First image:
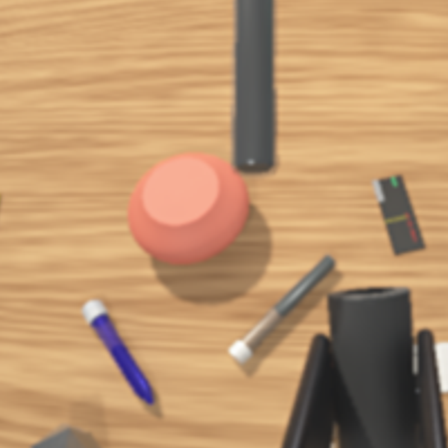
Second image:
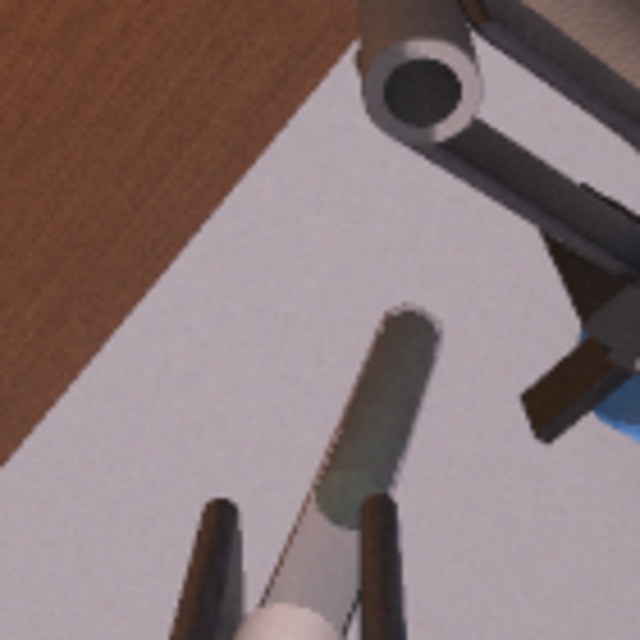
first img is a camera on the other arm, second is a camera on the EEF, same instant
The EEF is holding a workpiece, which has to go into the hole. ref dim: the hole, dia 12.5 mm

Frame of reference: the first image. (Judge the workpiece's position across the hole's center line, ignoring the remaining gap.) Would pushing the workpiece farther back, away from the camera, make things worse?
No

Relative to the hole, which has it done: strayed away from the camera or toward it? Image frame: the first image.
toward

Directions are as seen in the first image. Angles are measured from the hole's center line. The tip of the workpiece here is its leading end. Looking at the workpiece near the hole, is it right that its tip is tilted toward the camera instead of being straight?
Yes

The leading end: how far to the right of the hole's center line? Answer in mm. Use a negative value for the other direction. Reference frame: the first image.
-22.7

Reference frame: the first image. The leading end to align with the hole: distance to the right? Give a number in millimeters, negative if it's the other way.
+22.7
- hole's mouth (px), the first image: [368, 291]
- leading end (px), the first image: [254, 170]
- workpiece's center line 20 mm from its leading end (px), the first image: [254, 86]
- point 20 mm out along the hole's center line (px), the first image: [361, 203]
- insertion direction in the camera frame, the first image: [0.08, 1.00, 0.00]
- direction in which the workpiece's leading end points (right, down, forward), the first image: [0.03, 0.96, -0.28]
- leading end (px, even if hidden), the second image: [411, 332]
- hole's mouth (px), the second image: [422, 93]
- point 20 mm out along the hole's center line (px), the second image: [432, 157]
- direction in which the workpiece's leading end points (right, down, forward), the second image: [0.33, -0.37, 0.87]
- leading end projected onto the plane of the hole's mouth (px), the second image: [402, 227]
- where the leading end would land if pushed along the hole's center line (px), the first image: [265, 305]

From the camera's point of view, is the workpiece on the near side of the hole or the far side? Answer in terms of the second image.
The far side.

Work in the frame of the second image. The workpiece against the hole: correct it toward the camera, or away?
toward the camera
